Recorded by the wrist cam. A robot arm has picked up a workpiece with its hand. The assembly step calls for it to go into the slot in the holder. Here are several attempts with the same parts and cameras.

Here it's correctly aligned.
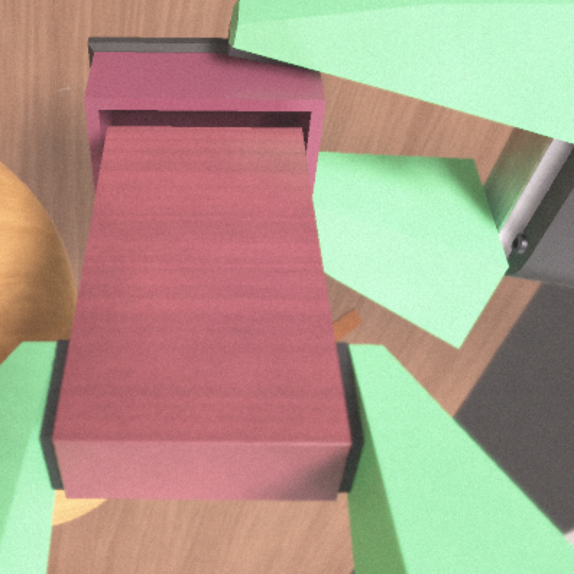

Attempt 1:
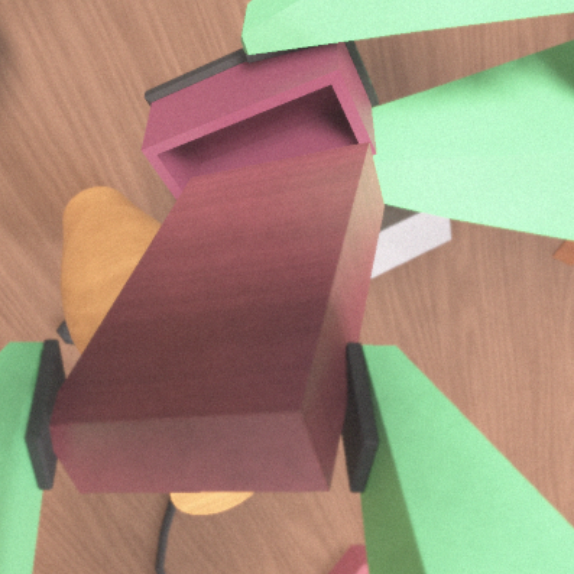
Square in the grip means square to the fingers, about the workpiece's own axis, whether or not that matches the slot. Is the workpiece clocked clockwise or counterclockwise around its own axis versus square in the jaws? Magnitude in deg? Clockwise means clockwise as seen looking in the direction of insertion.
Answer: 21° counterclockwise
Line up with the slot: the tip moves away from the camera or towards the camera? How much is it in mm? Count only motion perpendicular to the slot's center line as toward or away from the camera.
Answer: 2.0 mm away
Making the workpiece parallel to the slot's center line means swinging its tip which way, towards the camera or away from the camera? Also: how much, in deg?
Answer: 11° towards
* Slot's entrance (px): (257, 152)
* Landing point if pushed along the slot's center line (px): (286, 145)

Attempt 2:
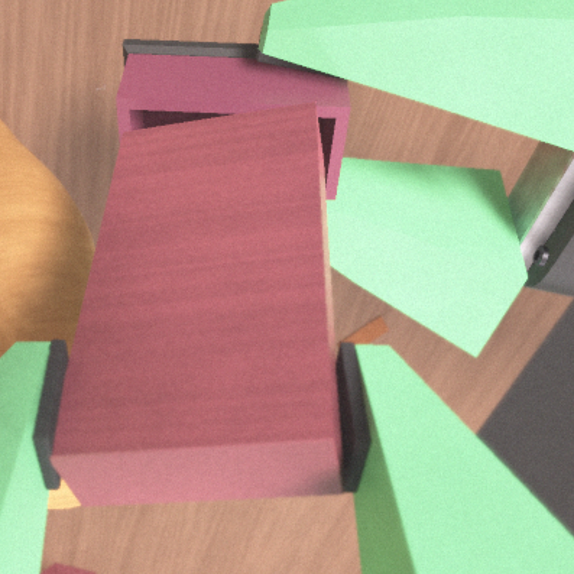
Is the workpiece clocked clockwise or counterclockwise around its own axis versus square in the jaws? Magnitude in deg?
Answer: 13° counterclockwise
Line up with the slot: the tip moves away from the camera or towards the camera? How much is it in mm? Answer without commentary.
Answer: 5.4 mm away
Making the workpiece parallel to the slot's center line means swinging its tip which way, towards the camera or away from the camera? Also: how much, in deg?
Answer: 3° away
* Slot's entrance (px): (230, 151)
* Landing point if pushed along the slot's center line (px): (225, 128)

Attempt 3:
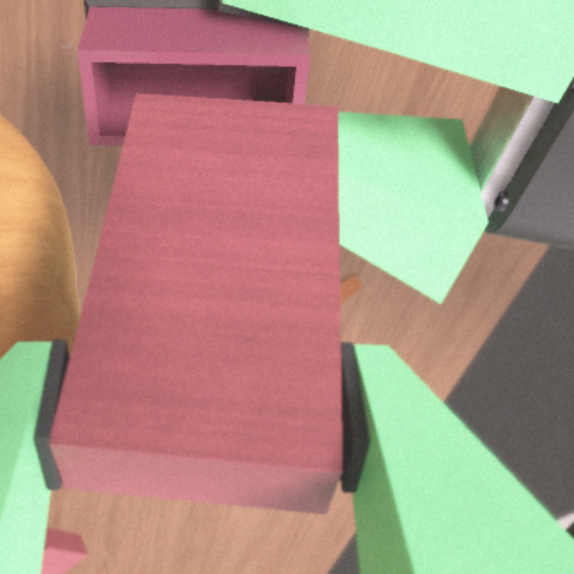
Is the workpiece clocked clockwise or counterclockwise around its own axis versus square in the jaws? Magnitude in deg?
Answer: 0°
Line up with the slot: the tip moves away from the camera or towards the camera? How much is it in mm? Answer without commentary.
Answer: 4.1 mm away
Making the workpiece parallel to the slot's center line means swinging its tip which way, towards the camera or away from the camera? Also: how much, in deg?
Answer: 5° away
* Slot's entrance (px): (193, 102)
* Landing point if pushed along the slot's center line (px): (235, 87)

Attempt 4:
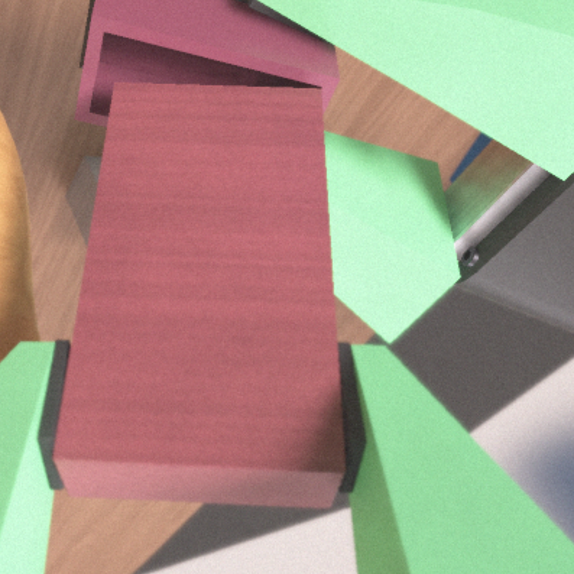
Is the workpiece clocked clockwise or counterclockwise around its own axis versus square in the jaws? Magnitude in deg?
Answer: 0°
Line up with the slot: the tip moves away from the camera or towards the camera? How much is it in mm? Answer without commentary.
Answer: 0.8 mm towards
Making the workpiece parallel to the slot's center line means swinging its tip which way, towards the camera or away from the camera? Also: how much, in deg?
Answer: 6° away
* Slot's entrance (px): (203, 99)
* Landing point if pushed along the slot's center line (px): (217, 103)

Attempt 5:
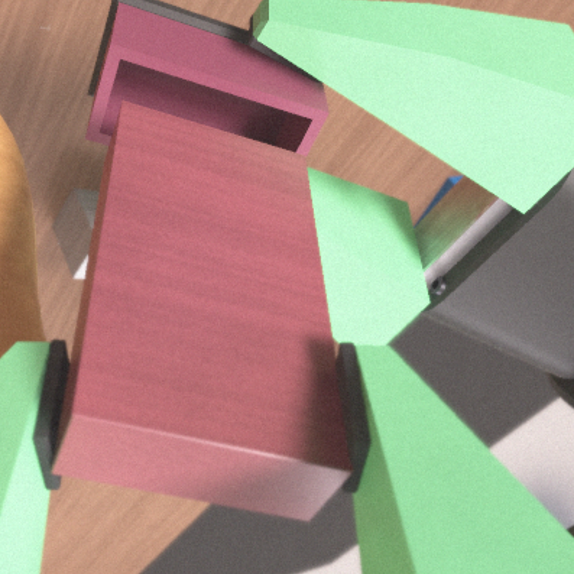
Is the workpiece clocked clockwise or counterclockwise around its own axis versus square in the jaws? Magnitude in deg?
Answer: 19° clockwise
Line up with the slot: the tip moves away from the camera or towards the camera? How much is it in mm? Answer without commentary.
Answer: 0.2 mm towards
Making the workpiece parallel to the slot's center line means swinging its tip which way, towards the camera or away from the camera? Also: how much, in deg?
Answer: 0°
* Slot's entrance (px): (205, 126)
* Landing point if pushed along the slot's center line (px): (205, 126)

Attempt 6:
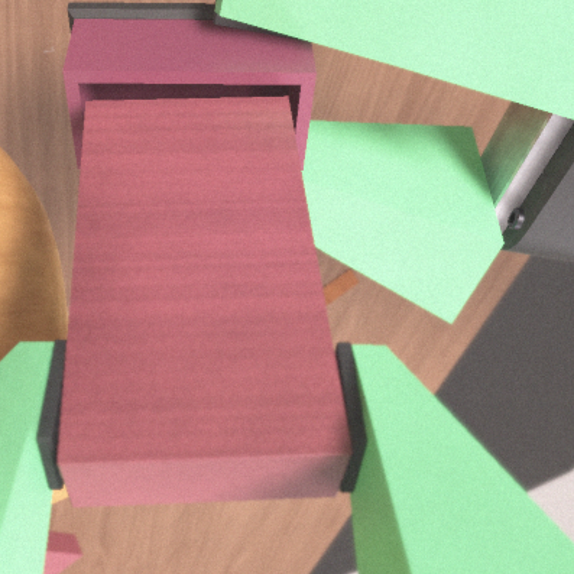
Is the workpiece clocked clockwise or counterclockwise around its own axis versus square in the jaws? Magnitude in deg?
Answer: 0°
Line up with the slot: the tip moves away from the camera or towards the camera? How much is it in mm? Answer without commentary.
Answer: 0.2 mm away
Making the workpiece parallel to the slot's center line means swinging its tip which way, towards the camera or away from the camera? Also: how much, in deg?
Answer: 3° away
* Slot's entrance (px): (189, 123)
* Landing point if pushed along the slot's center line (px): (187, 122)

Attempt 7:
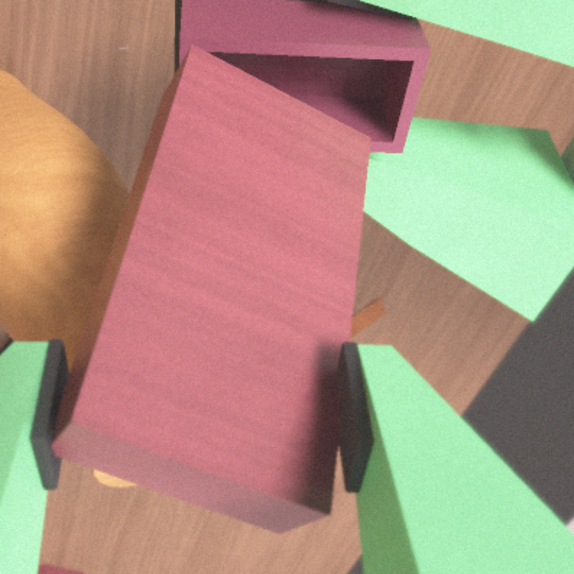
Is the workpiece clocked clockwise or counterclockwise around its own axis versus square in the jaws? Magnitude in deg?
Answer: 25° clockwise
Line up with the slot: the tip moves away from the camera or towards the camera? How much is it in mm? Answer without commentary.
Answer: 1.5 mm away
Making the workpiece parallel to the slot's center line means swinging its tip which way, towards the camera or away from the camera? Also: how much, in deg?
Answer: 10° away
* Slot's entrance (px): (297, 98)
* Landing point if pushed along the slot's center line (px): (264, 97)
